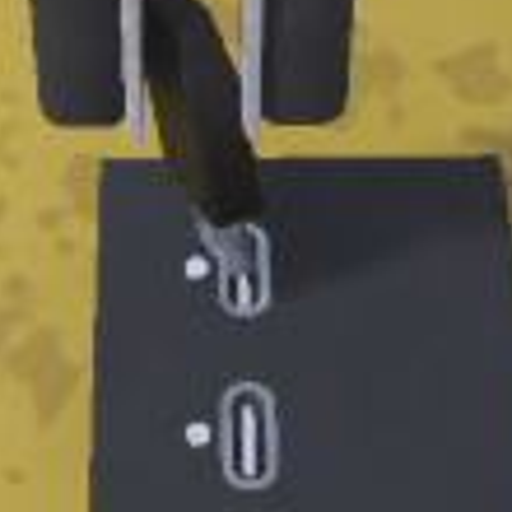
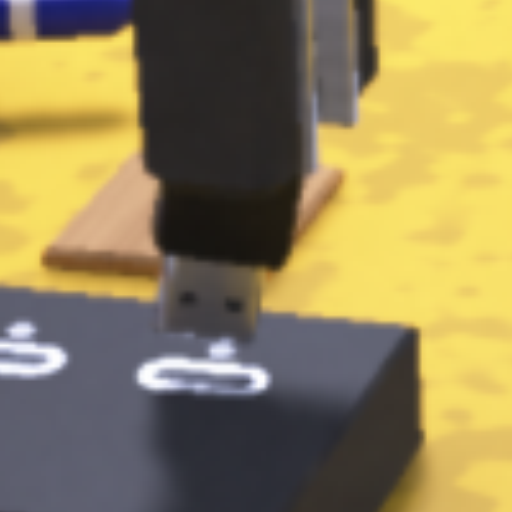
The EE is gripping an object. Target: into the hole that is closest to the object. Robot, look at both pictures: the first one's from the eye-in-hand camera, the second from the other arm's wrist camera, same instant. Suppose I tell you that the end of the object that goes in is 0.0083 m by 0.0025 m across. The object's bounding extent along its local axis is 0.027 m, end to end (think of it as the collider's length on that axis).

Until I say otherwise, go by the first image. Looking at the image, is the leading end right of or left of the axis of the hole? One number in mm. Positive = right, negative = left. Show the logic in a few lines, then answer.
Leading end at (227, 252), hole at (243, 269)
Gap along the axis ≈ 3.1 mm
Pushed straight in, it lands at (227, 272)
Its miss has a component of 16.0 px left
Scale that way ≈ 11.02 px/mm
Offset = 16.0 / 11.02 = 1.5 mm
Answer: -1.5
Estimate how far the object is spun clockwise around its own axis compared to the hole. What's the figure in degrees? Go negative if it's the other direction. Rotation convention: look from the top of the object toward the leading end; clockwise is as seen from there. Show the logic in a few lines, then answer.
Across its leading end, its midline runs from (215, 257) to (239, 246)
Matched to the hole, that would run from (213, 253) to (241, 250)
So it's rolled about 26° counterclockwise
Answer: -26
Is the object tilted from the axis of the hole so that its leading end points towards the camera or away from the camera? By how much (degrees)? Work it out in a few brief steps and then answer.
Leading end at (227, 252)
20 mm back along its center line: (190, 72)
If it were straight, that would be at (228, 103)
The difference has a component of 35.5 px away from the camera
At about 8.92 px/mm, that's 35.5 / 8.92 = 4.0 mm
Its top leans asin(4.0 / 20) = 12° that way, so its leading end points towards the camera
Answer: 12° towards
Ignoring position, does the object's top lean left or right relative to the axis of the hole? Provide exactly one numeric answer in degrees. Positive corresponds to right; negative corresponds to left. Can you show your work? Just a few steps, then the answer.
Leading end at (227, 252)
20 mm back along its center line: (190, 72)
If it were straight, that would be at (228, 103)
The difference has a component of 39.2 px left
At about 12.04 px/mm, that's 39.2 / 12.04 = 3.3 mm
Its top leans asin(3.3 / 20) = 9° that way, so its leading end points right
Answer: -9
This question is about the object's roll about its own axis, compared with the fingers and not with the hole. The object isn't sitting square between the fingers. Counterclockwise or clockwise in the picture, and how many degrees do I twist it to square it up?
Clockwise, 25°
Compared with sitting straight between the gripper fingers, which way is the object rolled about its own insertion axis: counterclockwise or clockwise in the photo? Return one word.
counterclockwise
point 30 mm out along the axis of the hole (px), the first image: (247, 41)
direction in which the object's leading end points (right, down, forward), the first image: [0.17, 0.82, 0.54]
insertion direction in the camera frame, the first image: [0.01, 0.71, 0.71]
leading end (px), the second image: (202, 334)
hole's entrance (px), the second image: (203, 378)
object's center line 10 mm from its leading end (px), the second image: (224, 216)
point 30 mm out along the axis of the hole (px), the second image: (173, 18)
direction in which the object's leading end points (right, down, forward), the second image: [-0.21, 0.88, 0.42]
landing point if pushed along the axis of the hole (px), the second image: (205, 369)
